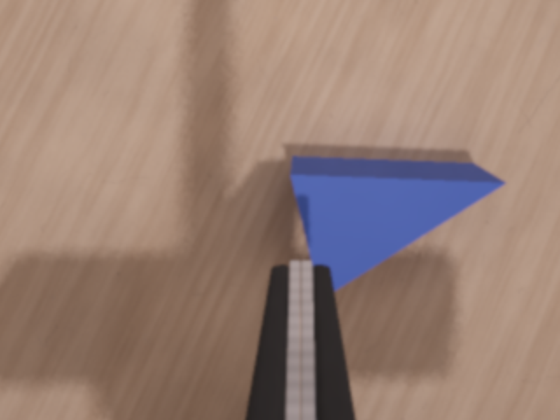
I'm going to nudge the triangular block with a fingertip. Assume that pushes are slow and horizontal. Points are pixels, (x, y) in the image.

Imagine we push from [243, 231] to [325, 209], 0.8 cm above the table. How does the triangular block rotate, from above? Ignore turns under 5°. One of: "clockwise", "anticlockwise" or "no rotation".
no rotation
